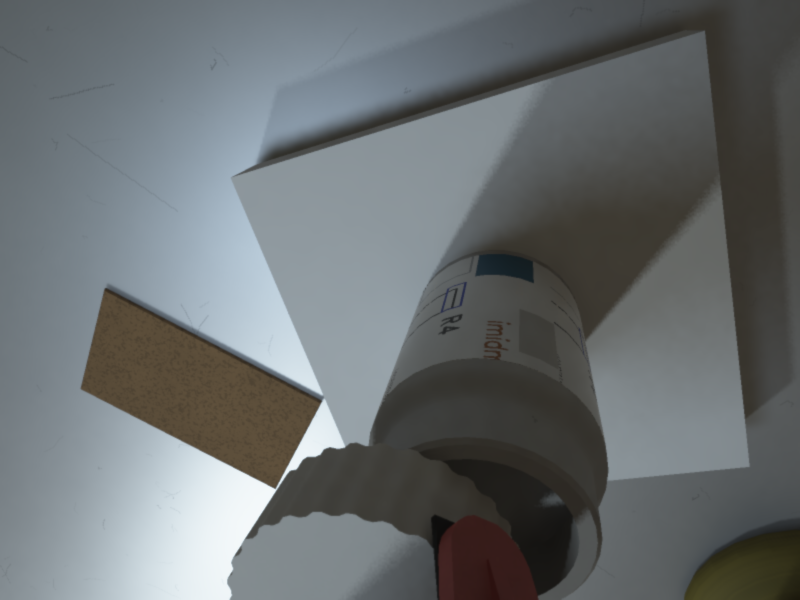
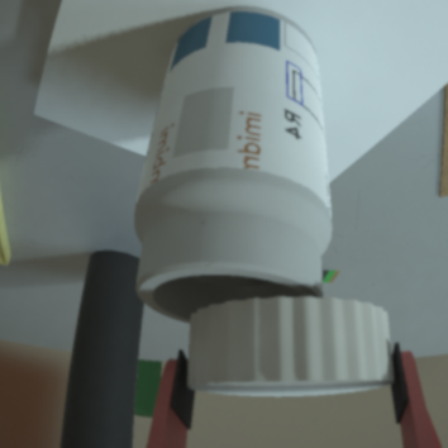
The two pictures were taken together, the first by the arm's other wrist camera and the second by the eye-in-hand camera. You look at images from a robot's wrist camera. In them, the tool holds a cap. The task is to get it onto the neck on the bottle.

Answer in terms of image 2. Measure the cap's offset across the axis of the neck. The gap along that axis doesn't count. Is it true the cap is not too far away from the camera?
No

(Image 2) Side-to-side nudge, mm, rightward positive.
-17 mm

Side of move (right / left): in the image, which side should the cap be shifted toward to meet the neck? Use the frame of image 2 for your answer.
Left

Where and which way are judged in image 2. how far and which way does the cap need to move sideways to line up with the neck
17 mm left

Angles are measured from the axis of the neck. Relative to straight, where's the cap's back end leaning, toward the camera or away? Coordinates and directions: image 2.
It's leaning away from the camera.

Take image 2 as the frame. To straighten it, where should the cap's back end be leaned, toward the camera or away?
It should be leaned toward the camera.

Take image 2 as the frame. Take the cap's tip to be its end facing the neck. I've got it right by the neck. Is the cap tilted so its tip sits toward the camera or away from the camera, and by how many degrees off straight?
Tip toward the camera, 4°
